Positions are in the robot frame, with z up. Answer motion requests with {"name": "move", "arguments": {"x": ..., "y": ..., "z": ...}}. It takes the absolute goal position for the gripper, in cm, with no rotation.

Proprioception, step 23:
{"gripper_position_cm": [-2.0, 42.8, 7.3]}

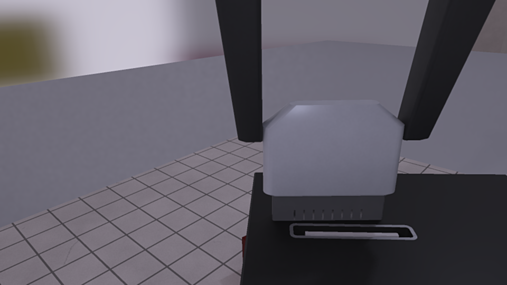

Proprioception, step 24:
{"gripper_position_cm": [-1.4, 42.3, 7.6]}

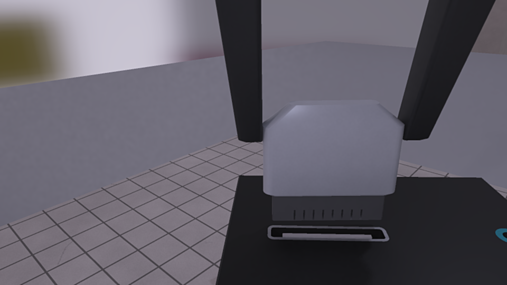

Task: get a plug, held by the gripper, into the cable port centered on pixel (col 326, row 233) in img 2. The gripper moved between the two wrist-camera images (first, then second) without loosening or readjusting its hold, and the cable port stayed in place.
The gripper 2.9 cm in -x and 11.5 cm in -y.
{"name": "move", "arguments": {"x": -4.3, "y": 30.8, "z": 7.6}}
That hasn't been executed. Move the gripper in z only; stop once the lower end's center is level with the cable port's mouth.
{"name": "move", "arguments": {"x": -1.4, "y": 42.3, "z": 7.3}}
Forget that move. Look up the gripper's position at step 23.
[-2.0, 42.8, 7.3]
